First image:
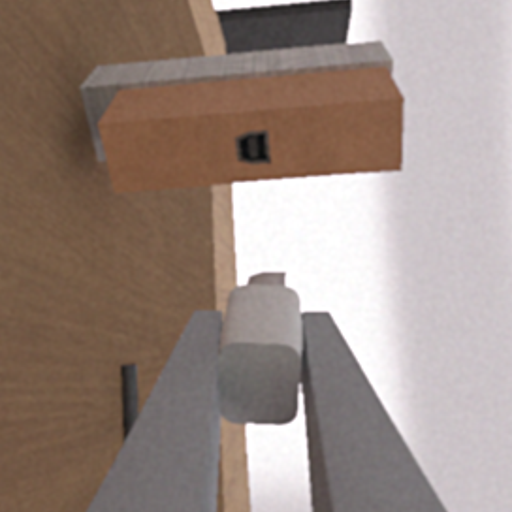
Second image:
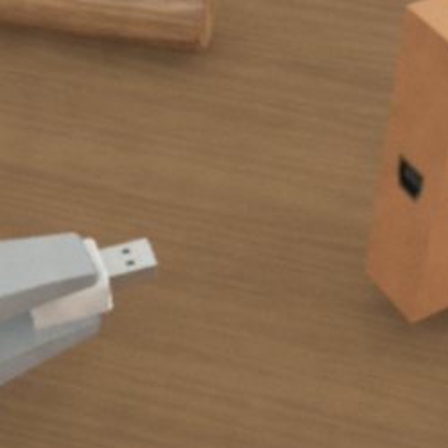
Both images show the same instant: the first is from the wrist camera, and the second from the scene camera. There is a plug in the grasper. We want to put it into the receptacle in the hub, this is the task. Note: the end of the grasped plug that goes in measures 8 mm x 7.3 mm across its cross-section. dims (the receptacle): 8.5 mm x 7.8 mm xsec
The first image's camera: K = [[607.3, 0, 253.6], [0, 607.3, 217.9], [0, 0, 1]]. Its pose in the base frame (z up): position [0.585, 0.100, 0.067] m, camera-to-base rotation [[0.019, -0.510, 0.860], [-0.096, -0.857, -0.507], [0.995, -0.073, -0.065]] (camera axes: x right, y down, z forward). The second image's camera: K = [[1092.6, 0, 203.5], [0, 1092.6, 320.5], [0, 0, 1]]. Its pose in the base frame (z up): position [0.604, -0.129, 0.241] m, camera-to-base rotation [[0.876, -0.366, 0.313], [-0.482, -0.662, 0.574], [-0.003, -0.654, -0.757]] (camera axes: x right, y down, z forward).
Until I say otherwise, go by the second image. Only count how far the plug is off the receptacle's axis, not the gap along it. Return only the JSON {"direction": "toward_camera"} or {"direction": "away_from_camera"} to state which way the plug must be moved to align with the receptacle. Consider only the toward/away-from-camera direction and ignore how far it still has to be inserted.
{"direction": "away_from_camera"}
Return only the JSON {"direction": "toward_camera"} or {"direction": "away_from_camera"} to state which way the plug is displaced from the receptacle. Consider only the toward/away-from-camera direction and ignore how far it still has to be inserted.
{"direction": "toward_camera"}
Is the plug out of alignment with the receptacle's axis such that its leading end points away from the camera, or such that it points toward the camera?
Toward
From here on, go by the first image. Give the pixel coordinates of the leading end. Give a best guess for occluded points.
(266, 289)
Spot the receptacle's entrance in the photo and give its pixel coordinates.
(252, 148)
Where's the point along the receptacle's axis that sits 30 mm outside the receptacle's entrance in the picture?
(250, 197)
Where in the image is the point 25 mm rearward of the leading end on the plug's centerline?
(260, 366)
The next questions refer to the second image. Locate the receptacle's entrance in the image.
(409, 179)
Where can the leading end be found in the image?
(152, 260)
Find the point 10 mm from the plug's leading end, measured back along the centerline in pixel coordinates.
(110, 271)
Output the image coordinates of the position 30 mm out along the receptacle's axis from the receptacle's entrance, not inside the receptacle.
(308, 219)
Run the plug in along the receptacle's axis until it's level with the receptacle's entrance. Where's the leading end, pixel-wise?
(406, 161)
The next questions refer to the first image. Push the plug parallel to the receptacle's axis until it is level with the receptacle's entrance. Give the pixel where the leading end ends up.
(267, 139)
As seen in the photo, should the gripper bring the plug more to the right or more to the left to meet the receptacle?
It should bring it more to the left.
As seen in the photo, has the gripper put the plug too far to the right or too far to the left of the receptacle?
It has put it too far to the right.
